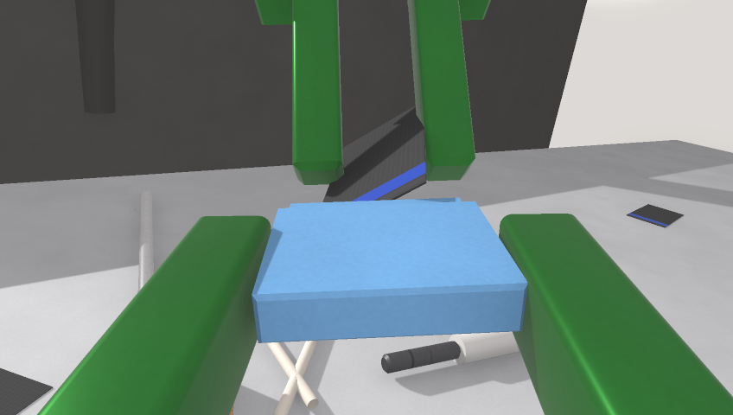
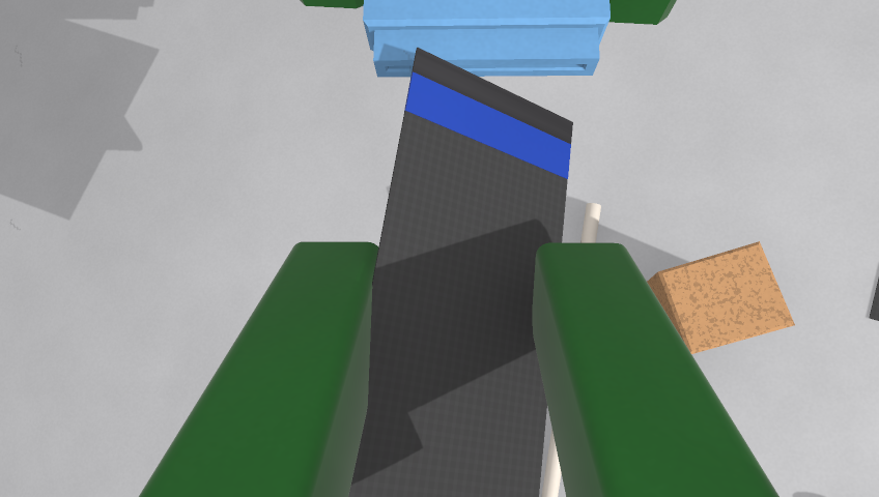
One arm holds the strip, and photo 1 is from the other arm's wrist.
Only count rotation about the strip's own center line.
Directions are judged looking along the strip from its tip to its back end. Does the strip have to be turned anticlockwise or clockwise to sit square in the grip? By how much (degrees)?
clockwise, 31°
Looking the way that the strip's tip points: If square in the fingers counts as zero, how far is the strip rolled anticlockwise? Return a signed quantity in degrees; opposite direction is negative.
-31
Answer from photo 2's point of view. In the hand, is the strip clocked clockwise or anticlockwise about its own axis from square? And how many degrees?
clockwise, 31°
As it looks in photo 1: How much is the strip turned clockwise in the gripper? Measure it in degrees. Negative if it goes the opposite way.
-31
